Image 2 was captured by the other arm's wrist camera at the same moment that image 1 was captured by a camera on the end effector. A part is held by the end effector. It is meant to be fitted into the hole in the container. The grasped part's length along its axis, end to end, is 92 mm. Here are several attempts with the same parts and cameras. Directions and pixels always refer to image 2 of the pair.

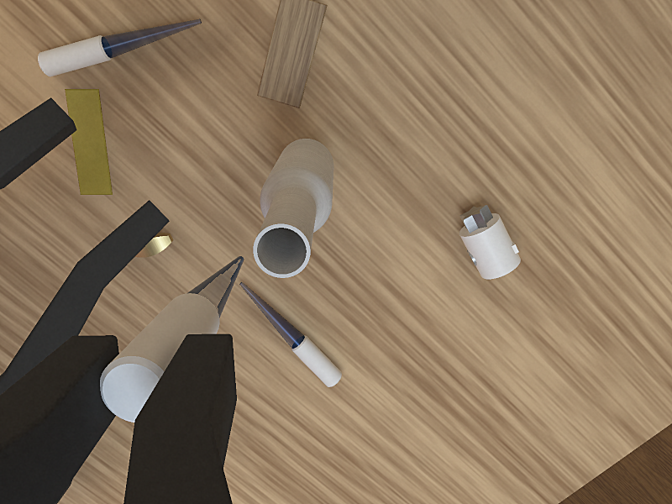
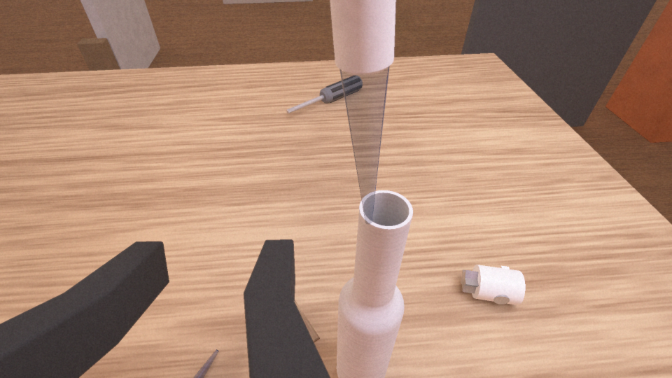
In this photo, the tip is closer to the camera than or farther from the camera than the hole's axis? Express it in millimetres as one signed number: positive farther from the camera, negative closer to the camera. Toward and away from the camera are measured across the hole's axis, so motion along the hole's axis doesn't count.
-12.2
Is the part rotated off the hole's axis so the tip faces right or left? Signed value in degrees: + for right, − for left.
5
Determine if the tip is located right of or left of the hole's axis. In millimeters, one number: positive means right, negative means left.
-5.4
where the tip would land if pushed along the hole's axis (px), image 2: (367, 231)
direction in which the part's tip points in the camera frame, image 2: [0.10, 0.73, 0.68]

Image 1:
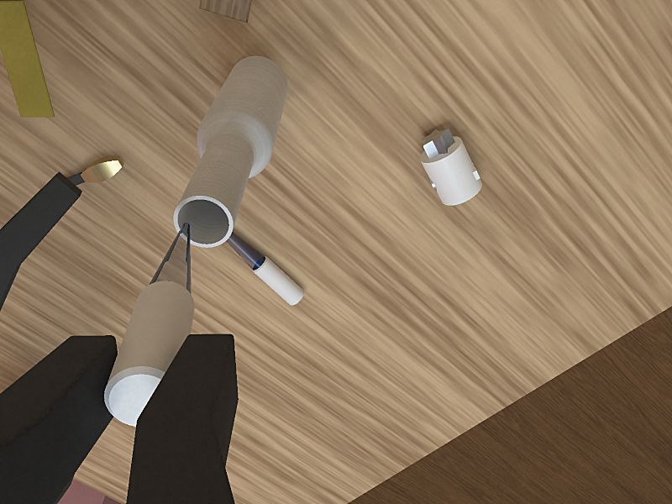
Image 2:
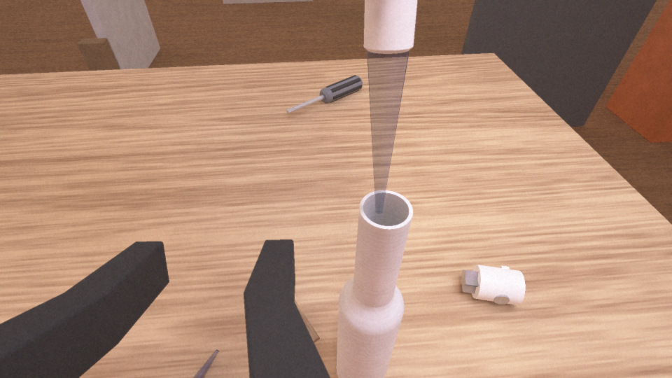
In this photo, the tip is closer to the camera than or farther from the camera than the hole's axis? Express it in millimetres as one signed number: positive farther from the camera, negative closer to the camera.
-4.6
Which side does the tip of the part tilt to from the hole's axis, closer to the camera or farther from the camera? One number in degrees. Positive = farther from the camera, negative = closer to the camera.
-12
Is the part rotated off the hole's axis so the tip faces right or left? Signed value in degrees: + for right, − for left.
4
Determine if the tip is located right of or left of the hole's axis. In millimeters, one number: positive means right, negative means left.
-2.3
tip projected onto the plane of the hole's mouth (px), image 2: (378, 216)
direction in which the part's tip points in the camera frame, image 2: [0.03, 0.85, 0.52]

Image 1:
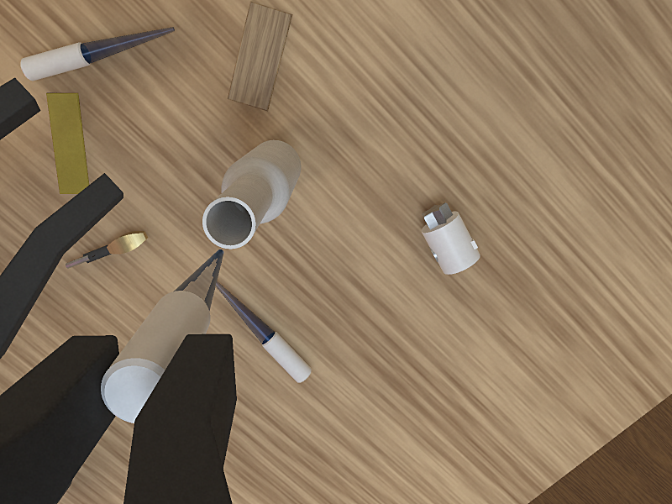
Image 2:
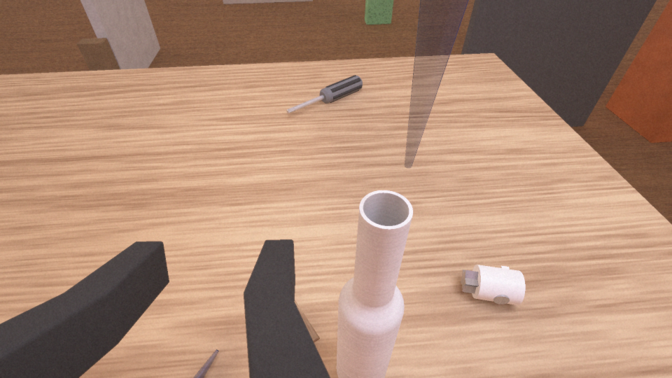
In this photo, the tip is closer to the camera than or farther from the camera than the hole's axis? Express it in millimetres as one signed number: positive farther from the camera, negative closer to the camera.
-1.2
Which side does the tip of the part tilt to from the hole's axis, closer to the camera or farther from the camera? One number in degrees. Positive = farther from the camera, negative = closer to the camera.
-2
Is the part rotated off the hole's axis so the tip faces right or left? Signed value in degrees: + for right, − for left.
-1
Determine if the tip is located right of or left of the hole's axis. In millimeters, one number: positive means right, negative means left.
4.8
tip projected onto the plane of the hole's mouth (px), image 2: (398, 213)
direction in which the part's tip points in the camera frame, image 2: [-0.02, 0.74, 0.67]

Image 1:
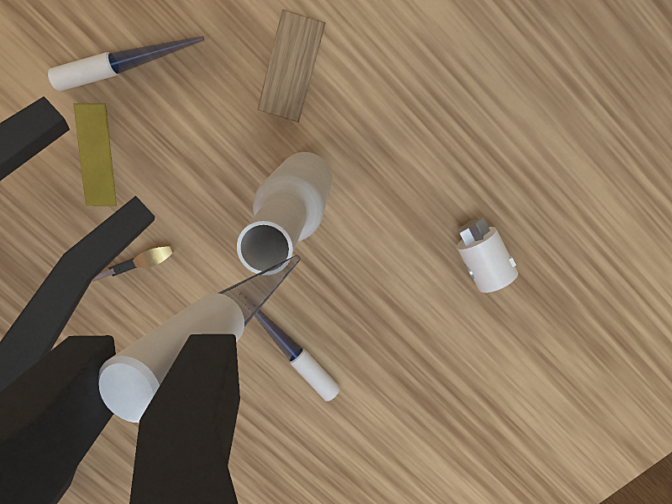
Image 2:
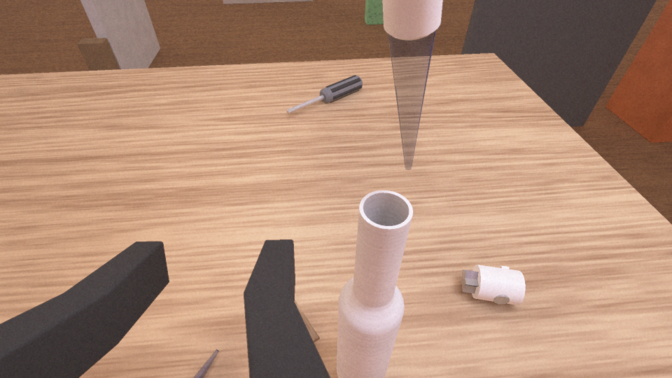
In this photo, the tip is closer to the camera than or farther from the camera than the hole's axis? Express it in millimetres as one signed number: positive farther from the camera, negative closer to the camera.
11.3
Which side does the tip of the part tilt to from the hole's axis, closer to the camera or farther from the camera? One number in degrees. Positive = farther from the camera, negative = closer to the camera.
12
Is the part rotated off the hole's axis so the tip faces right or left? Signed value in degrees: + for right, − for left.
6
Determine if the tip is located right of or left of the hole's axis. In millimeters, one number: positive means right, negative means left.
5.3
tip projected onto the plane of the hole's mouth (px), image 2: (403, 190)
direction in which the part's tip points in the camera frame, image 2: [0.17, 0.58, 0.80]

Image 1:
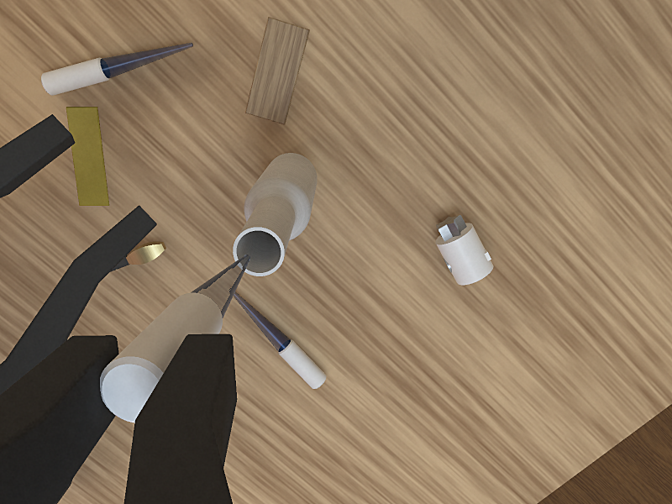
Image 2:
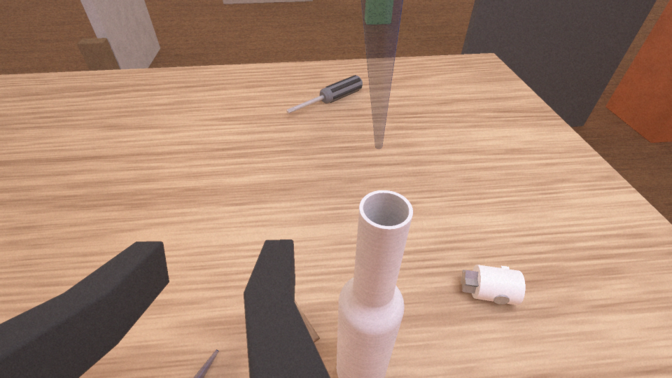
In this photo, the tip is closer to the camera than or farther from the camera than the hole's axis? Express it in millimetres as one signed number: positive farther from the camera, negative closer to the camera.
2.6
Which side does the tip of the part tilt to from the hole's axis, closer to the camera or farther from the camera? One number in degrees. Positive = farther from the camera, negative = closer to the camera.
2
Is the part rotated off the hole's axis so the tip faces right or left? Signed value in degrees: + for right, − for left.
4
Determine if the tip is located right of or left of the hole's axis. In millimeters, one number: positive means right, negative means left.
-5.3
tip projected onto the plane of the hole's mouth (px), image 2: (372, 201)
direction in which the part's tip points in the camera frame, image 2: [0.08, 0.70, 0.71]

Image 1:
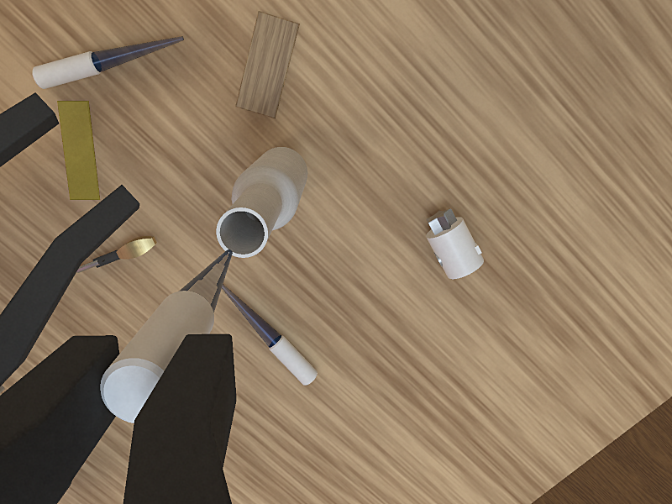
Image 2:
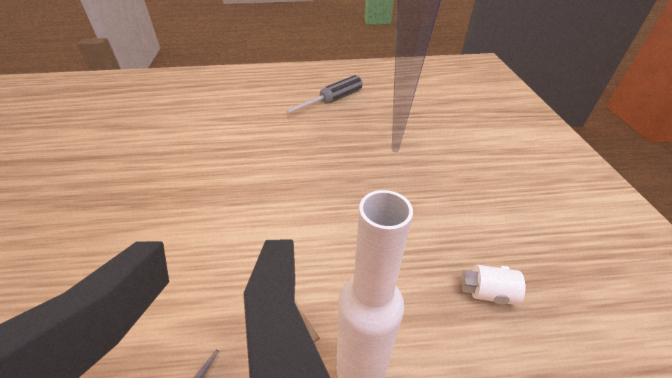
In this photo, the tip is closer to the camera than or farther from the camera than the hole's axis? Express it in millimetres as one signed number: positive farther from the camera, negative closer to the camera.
0.0
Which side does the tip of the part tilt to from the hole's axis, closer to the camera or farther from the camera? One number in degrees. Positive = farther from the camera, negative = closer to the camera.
0
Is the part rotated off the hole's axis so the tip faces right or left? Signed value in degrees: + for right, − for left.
0
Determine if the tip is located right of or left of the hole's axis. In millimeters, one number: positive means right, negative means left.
0.0
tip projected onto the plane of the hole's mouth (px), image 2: (386, 208)
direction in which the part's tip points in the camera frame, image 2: [0.01, 0.72, 0.69]
